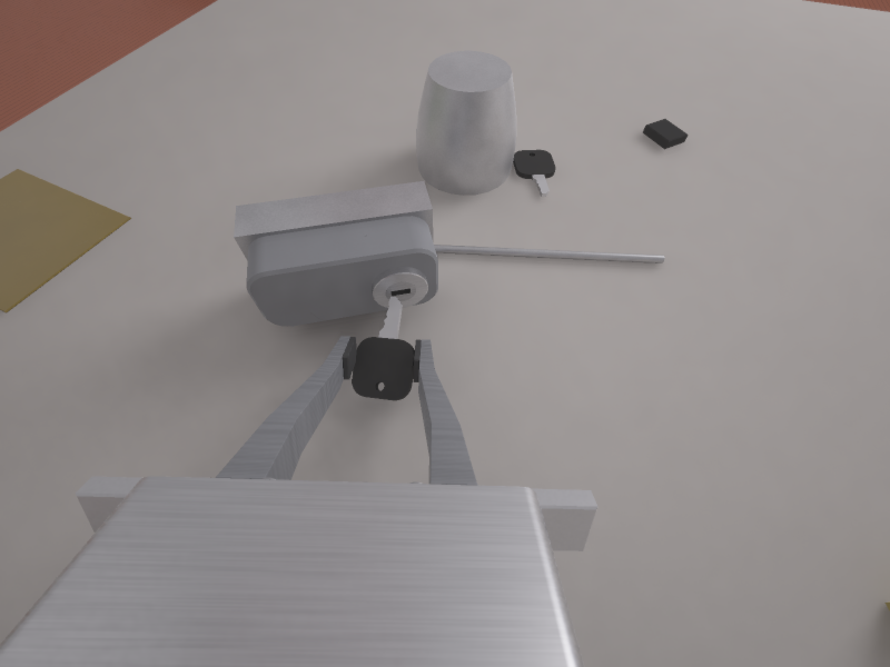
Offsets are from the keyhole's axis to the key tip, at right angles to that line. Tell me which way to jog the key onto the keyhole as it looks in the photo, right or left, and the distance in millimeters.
Right, 3.4 millimeters

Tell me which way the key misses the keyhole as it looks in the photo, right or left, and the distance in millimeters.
Left, 3.4 millimeters

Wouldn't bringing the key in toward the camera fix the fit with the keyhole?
Yes

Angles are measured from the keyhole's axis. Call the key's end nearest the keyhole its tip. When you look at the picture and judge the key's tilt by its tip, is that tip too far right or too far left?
The tip is too far right.

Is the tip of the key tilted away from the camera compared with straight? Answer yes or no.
no
